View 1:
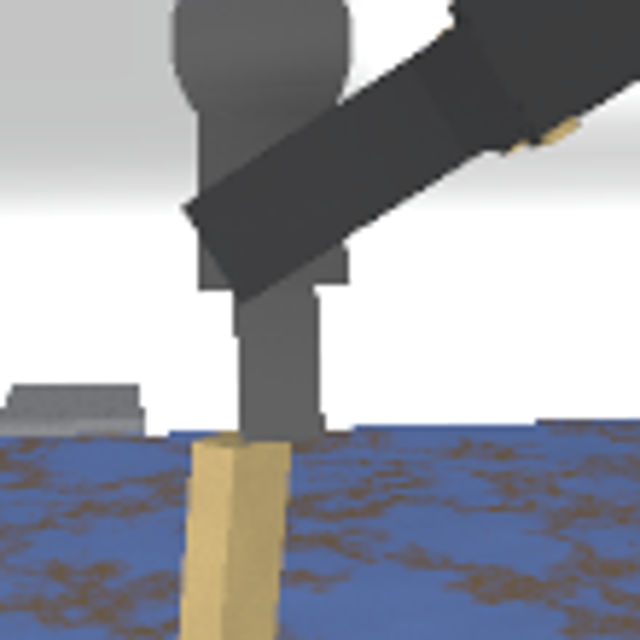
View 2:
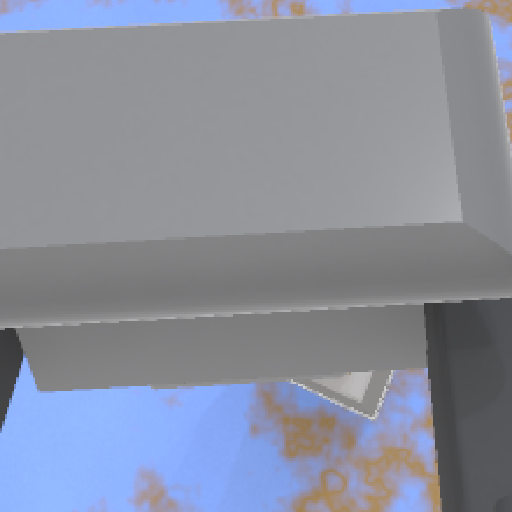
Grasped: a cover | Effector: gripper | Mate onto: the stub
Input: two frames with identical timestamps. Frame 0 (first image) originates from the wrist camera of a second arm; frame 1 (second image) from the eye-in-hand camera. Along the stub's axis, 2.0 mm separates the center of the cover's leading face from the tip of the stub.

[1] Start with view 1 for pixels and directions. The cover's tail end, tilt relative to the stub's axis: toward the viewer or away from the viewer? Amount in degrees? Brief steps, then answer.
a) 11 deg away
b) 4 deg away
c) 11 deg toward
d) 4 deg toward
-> If it were straight, the cover would be seen about 78° from end-on
It's seen about 82° from end-on
Its tail end leans 82 - 78 = 4° away from the viewer, so its leading end points toward the viewer
So: b

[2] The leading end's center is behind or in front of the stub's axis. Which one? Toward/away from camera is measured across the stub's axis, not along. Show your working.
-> Leading end at (282, 430), stub at (244, 435)
Gap along the axis ≈ 2.0 mm
Pushed straight on, it lands at (281, 442)
Its miss has a component of 4.5 px toward the viewer
Scale that way ≈ 1.42 px/mm
Offset = 4.5 / 1.42 = 3.2 mm
So: In front

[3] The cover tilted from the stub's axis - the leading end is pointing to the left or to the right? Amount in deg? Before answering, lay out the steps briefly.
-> Leading end at (282, 430)
50 mm back along its center line: (264, 94)
If it were straight, that would be at (311, 95)
The difference has a component of 46.8 px to the left
At about 6.83 px/mm, that's 46.8 / 6.83 = 6.9 mm
Its tail end leans asin(6.9 / 50) = 8° that way, so its leading end points to the right
So: Right, 8 deg

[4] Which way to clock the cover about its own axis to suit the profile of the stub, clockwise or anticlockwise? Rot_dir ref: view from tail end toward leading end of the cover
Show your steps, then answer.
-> Across its leading end, its midline runs from (241, 432) to (323, 428)
Matched to the stub, that would run from (246, 429) to (319, 431)
So it's rolled about 27° anticlockwise
So: Clockwise

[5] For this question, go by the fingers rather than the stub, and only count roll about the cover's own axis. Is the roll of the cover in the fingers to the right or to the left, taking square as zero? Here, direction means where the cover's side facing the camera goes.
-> Right
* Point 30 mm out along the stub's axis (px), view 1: (260, 241)
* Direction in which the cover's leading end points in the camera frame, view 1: [0.05, 0.98, 0.19]
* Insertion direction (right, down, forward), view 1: [-0.09, 0.96, 0.26]
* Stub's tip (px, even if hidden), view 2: (272, 288)
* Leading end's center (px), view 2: (247, 333)
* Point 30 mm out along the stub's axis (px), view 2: (239, 246)
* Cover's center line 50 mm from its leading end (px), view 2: (212, 190)
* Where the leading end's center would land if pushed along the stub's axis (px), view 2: (249, 335)

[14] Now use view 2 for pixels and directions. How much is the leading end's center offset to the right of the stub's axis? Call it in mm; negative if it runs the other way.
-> -2.9

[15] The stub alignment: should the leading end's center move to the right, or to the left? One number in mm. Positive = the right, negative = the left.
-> 2.9

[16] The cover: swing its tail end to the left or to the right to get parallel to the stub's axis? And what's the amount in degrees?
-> Left, 4 deg

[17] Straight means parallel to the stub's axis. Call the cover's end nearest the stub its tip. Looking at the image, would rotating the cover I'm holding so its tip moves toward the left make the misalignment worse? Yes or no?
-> Yes
